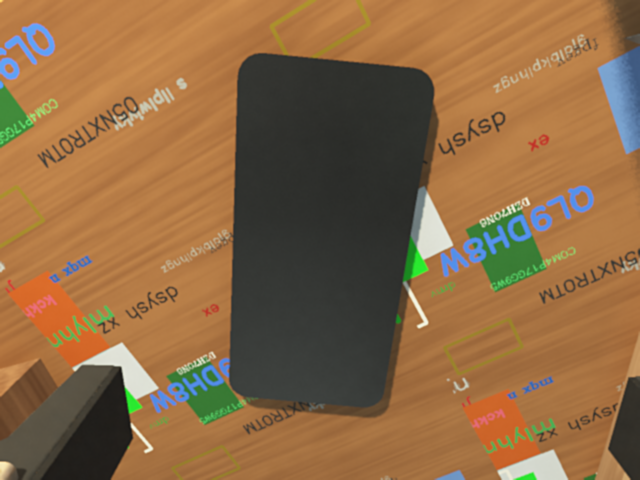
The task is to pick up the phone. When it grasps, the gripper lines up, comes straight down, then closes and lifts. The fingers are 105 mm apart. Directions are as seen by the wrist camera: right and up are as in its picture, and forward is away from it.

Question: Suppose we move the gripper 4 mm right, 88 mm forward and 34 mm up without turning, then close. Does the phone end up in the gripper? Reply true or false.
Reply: true
